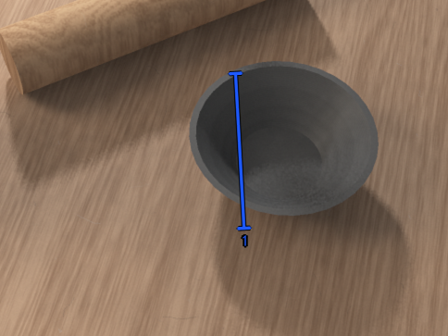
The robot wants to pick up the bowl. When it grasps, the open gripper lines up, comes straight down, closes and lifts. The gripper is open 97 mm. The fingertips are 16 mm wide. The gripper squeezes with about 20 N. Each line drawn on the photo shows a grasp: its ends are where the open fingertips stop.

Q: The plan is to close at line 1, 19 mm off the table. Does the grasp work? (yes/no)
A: yes
